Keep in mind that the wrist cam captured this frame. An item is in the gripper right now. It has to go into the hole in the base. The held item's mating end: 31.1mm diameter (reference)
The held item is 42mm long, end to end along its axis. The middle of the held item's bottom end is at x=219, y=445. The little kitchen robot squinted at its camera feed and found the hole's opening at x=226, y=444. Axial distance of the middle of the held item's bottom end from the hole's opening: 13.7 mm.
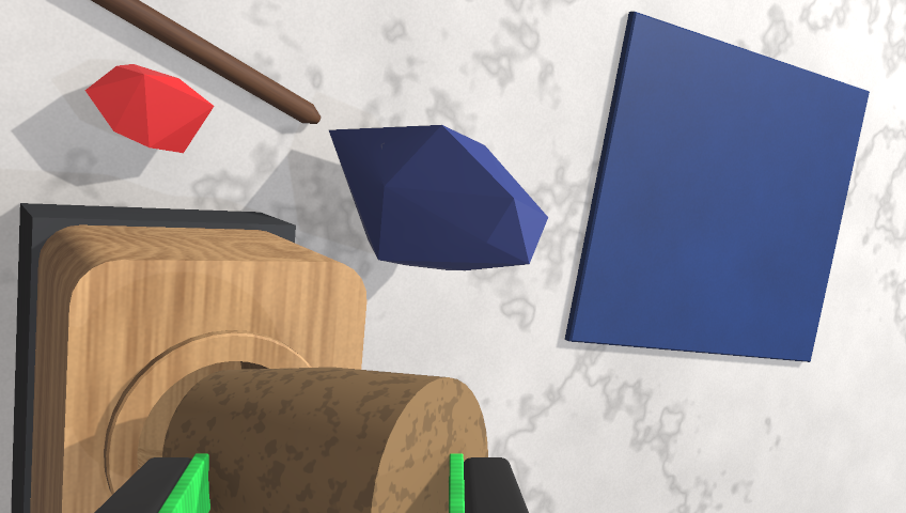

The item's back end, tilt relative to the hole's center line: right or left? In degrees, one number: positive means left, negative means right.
-30
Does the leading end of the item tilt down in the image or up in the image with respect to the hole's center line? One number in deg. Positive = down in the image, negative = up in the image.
+2
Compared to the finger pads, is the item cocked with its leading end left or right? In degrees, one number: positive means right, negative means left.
-60
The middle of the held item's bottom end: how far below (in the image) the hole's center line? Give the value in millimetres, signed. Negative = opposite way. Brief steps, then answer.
Leading end at x=219, y=445, hole at x=226, y=444
Gap along the axis ≈ 13.7 mm
Pushed straight in, it lands at x=198, y=419
Its miss has a component of 30.5 px up in the image
Scale that way ≈ 5.2 px/mm
Offset = 30.5 / 5.2 = 5.9 mm
So: -5.9
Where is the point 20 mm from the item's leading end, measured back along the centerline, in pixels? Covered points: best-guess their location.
x=314, y=465
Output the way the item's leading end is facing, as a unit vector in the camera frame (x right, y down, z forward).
[-0.87, -0.06, 0.49]
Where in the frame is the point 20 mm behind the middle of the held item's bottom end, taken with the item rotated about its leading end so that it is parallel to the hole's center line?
x=257, y=490
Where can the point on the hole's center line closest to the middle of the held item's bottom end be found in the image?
x=249, y=471
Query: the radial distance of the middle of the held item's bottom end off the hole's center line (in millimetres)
7.7
